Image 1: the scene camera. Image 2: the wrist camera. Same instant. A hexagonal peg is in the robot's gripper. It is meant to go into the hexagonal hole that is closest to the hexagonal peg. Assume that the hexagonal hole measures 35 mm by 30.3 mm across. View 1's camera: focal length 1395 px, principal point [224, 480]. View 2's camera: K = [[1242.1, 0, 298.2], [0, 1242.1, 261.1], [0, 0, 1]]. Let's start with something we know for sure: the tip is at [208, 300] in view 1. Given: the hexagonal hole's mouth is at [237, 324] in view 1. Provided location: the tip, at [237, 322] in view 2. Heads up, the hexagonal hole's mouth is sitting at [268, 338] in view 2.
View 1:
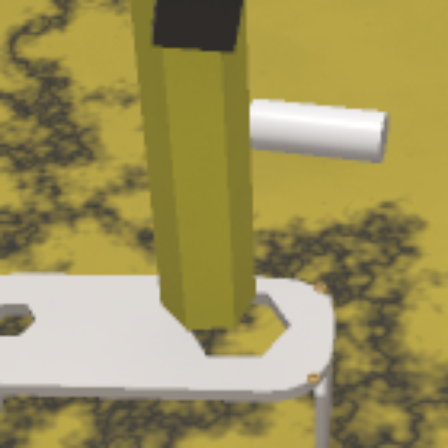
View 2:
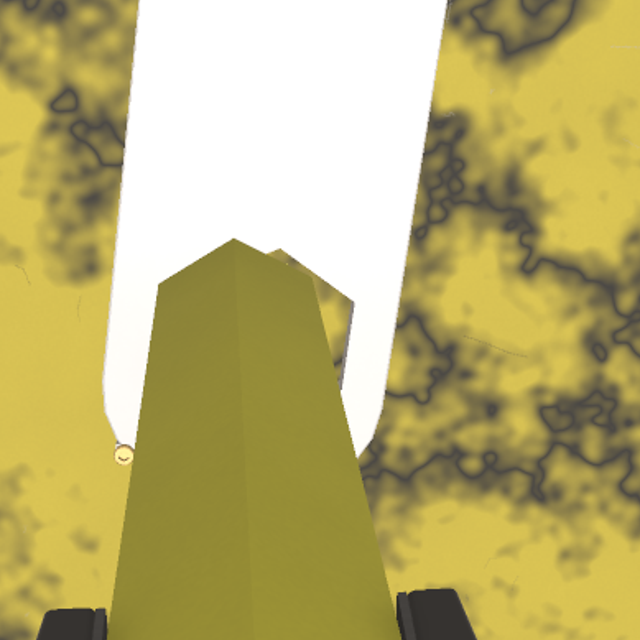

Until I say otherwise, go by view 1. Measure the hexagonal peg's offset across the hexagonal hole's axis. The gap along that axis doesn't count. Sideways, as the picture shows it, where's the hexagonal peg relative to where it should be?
Too far left

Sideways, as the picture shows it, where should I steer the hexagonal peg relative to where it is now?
Further right

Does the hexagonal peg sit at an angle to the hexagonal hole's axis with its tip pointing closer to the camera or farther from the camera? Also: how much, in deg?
0 deg

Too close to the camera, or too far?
Too close.

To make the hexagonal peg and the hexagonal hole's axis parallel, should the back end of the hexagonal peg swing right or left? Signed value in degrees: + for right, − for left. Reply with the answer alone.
-1

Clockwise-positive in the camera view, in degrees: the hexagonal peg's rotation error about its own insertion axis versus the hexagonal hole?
-9°

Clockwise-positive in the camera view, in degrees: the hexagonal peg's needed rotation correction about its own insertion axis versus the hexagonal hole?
9°
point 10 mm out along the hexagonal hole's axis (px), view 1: [236, 301]
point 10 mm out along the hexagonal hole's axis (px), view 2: [270, 356]
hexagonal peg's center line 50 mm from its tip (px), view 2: [243, 447]
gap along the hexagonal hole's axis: 16 mm
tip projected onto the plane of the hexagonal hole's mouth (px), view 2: [236, 294]
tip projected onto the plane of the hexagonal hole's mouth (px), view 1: [212, 338]
